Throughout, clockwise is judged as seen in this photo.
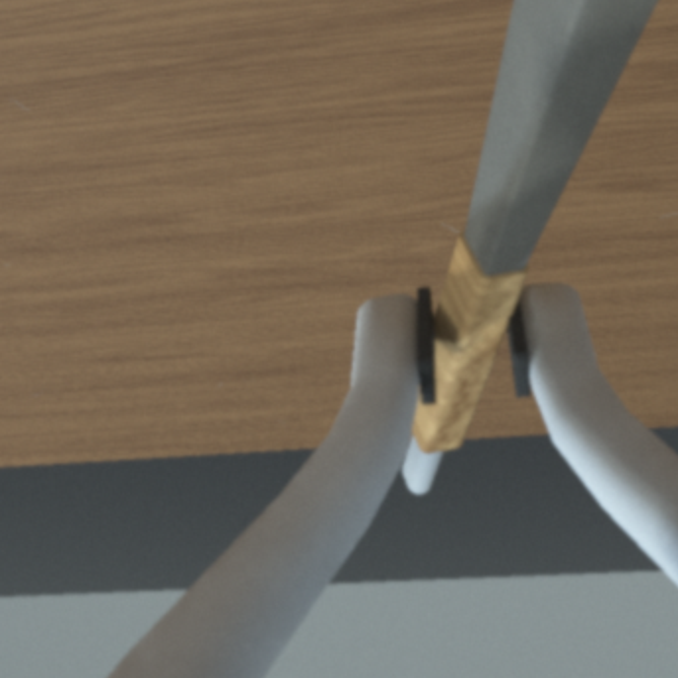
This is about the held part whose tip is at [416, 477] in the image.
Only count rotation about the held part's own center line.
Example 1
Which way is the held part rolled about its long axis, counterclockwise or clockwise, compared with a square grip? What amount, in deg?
19 degrees counterclockwise
